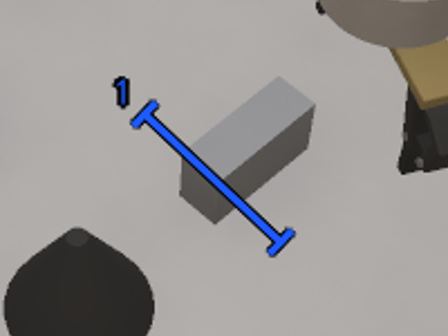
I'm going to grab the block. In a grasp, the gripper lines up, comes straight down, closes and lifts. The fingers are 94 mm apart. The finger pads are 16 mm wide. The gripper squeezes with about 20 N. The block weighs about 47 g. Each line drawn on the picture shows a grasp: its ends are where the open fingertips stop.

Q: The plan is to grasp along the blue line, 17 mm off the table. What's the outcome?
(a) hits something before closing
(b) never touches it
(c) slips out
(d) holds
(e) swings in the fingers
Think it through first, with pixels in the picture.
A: Open fingertips: (144, 114) and (280, 242)
Way in: clear.
The fingers overlap it by 18 mm from their tips.
Width at the pads: 23 mm
Once gripped, the pads press on it head-on.
Weight: about 47 g
Center of mass: (247, 150), 23 mm horizontally from the middle of where it's gripped
The pads can hold that.
Answer: d
